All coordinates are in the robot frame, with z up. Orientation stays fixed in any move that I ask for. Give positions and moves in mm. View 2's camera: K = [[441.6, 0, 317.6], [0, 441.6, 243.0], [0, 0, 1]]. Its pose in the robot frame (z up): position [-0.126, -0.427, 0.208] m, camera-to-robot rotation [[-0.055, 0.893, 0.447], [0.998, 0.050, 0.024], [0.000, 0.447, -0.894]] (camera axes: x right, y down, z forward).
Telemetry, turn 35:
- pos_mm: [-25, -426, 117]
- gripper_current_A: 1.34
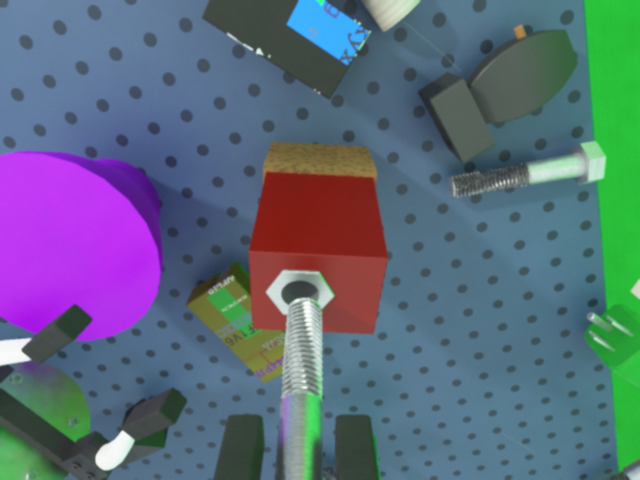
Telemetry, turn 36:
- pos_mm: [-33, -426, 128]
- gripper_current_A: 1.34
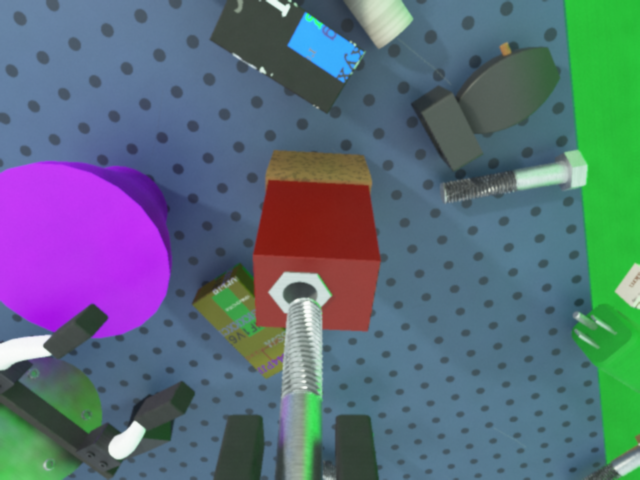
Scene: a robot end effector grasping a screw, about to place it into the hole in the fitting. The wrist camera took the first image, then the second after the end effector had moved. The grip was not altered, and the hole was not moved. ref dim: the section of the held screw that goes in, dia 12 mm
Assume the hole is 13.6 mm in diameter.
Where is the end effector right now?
[-33, -426, 128]
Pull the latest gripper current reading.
1.34 A
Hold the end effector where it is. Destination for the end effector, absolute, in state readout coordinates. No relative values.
[-33, -426, 128]
